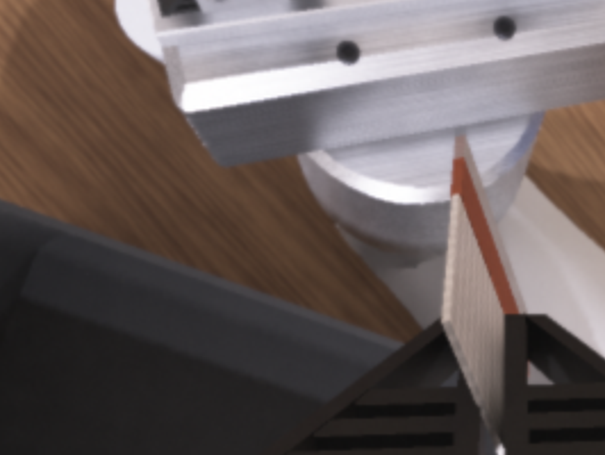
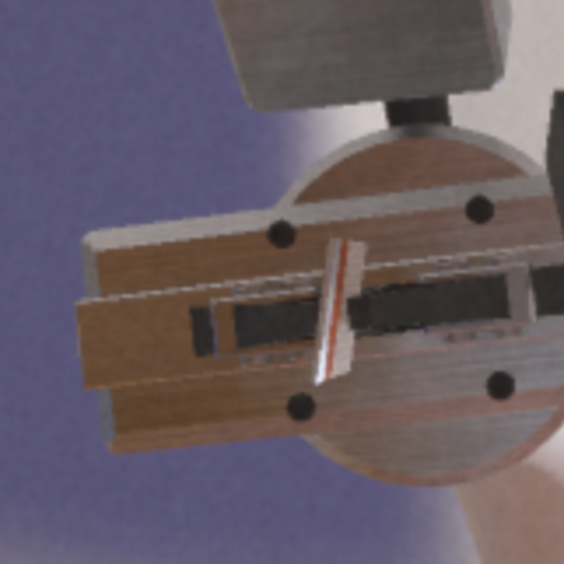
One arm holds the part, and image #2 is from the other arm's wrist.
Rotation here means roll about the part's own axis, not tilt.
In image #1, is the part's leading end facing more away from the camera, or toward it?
Away

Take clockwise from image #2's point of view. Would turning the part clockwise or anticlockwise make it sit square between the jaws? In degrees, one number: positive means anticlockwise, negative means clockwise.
+14

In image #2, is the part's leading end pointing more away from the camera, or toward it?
Toward
